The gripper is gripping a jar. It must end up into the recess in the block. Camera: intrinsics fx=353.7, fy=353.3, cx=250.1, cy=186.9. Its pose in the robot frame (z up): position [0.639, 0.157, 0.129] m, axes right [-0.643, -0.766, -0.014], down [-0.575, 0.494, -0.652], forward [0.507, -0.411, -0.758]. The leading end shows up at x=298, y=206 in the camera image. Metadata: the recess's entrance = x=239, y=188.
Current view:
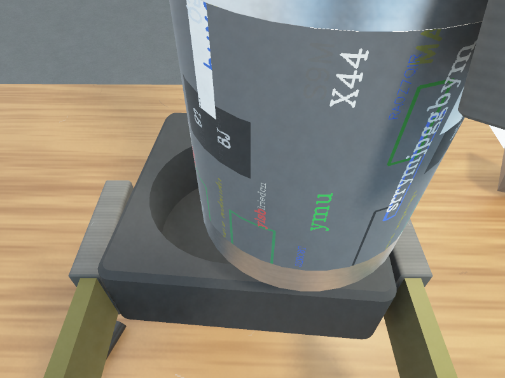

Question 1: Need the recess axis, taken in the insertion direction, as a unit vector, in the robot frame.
[-0.05, 0.07, -1.00]
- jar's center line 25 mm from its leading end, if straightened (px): x=309, y=131

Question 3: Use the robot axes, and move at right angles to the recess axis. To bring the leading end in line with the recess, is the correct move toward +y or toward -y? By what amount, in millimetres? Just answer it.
0.3 mm +y

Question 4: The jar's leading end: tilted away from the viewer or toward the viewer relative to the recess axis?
away
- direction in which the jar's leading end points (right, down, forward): [0.00, 0.68, 0.74]

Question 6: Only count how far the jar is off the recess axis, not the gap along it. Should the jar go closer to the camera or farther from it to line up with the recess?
Farther

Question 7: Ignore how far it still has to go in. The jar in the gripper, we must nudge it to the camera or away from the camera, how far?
Away from the camera, 18.7 mm.

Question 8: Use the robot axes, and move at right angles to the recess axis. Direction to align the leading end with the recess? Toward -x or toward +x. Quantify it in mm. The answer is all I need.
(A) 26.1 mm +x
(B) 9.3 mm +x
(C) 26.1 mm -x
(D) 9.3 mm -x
A
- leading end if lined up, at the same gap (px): x=238, y=159

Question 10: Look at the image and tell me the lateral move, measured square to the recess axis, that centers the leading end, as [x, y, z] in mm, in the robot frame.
[26.1, 0.3, -1.4]

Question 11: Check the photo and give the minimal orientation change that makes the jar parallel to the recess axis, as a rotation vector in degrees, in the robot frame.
[2, 2, 0]
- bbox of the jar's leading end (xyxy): [210, 148, 388, 287]
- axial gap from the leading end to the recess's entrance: 12.9 mm
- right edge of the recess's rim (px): x=328, y=192
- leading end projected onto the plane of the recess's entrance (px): x=294, y=235
